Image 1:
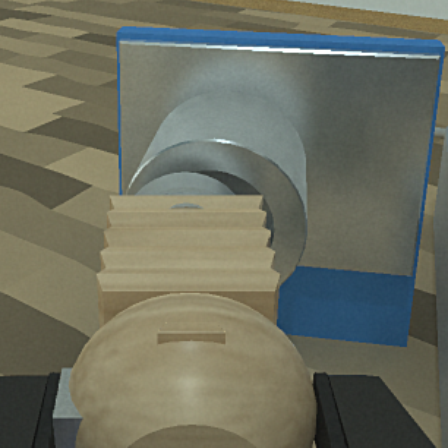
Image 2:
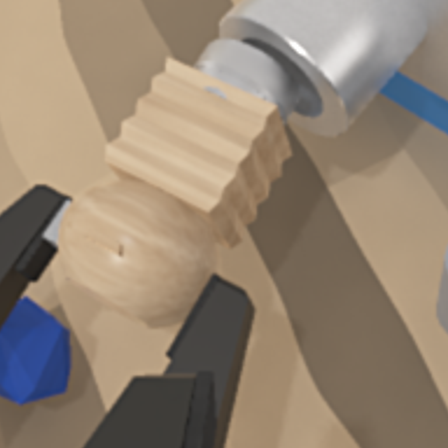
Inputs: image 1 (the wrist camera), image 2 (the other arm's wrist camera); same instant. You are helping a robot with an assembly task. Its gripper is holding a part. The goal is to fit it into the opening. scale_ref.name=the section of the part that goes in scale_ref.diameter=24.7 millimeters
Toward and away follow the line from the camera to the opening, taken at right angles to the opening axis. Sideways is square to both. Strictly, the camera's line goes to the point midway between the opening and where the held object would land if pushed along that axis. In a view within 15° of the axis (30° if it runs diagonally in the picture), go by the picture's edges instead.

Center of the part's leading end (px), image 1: (184, 222)
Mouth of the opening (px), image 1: (212, 226)
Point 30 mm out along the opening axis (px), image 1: (192, 312)
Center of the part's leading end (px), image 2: (255, 69)
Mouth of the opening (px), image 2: (280, 78)
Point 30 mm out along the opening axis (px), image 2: (193, 172)
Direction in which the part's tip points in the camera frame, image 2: [0.47, -0.78, 0.42]
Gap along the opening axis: 2.3 mm
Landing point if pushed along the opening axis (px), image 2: (262, 63)
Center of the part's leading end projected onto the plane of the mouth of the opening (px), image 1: (186, 217)
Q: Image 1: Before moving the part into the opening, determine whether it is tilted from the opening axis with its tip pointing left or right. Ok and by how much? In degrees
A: Left, 10°
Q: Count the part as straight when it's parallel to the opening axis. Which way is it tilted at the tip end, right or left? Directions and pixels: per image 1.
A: left
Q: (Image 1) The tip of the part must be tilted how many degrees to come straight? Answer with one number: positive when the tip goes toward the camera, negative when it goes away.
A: -3°
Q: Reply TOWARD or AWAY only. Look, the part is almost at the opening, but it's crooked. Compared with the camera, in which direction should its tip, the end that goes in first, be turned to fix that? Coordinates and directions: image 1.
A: AWAY
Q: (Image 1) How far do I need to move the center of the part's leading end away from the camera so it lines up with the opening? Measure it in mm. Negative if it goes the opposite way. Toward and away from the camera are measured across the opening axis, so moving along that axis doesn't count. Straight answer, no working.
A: +0.4
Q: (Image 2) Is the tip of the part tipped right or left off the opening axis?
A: Left
